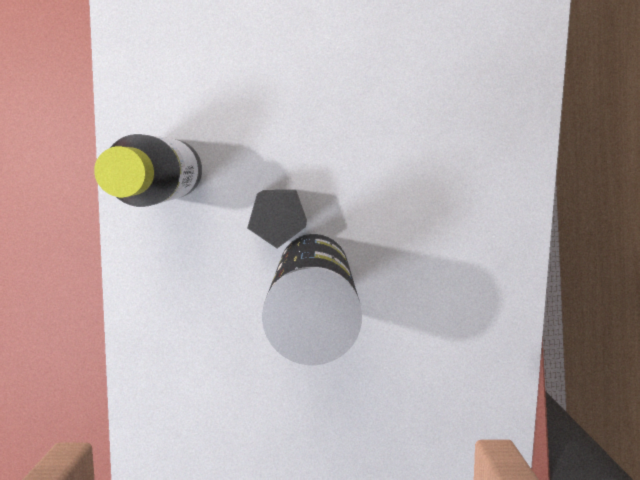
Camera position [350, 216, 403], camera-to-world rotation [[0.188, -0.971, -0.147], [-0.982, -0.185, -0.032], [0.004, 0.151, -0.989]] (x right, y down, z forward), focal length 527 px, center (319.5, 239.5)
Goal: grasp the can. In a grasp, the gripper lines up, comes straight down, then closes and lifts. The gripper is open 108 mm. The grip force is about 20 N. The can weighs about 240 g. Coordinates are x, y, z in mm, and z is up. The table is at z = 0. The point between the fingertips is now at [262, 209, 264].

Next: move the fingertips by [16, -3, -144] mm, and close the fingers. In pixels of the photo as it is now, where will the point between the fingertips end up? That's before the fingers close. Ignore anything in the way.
[310, 292]

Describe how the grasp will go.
It's held firmly, and lifts cleanly.
